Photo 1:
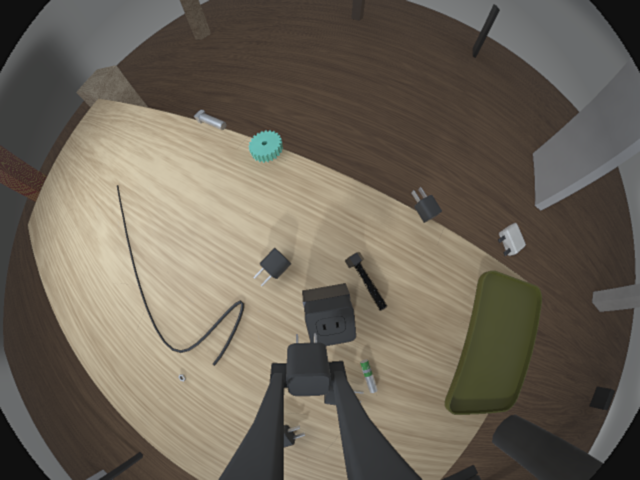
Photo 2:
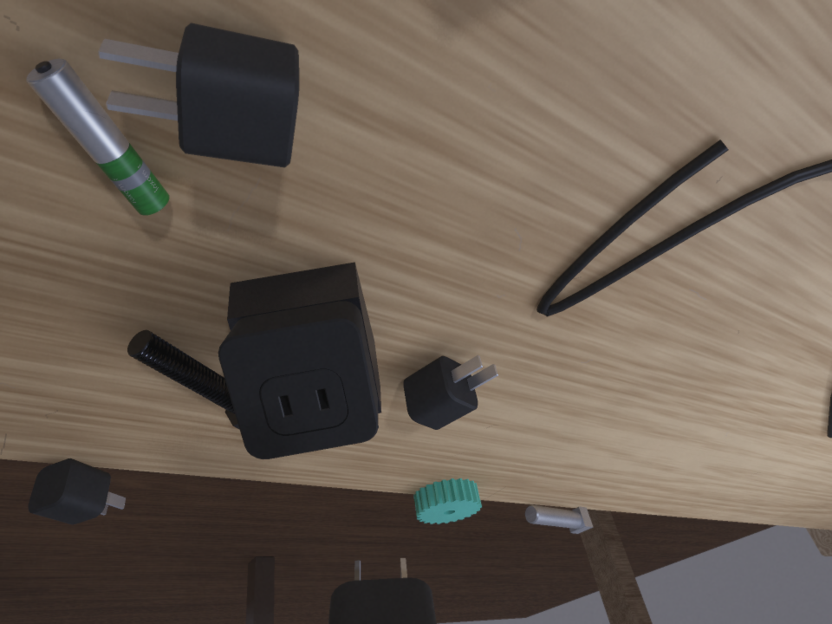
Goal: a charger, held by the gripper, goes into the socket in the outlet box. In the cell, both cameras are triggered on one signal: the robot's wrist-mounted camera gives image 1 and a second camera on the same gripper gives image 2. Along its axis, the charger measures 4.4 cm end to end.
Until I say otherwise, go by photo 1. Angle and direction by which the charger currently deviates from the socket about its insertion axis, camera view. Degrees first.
10° clockwise
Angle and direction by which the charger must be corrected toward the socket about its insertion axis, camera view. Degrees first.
10° counterclockwise
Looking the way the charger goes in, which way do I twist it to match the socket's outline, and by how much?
Counterclockwise, 10°
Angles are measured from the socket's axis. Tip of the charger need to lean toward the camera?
No
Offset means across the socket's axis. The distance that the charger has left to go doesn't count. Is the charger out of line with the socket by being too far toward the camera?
Yes
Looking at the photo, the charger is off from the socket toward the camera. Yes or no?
Yes
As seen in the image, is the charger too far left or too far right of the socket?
Too far left
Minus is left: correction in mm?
21.4 mm
